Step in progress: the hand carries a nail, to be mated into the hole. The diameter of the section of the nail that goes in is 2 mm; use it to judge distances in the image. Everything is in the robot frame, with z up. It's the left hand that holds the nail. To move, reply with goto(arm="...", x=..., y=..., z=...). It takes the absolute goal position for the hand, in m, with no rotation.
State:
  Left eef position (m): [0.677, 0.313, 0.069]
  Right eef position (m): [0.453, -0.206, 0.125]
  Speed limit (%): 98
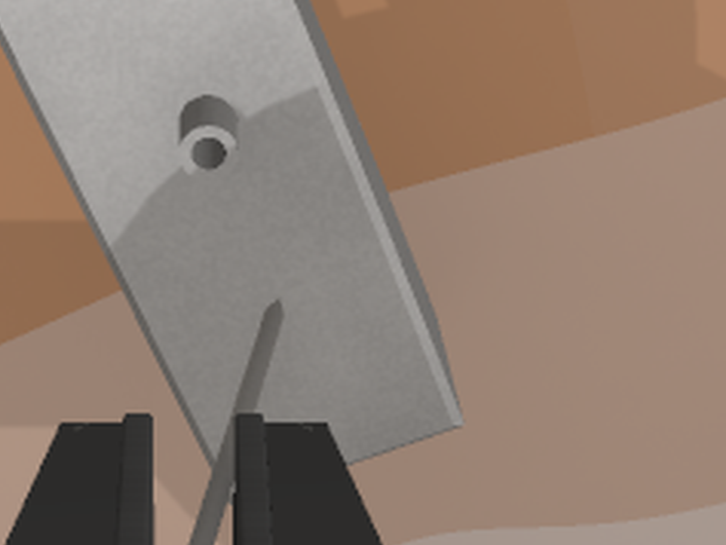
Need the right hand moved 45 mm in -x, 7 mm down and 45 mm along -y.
goto(arm="right", x=0.408, y=-0.251, z=0.118)
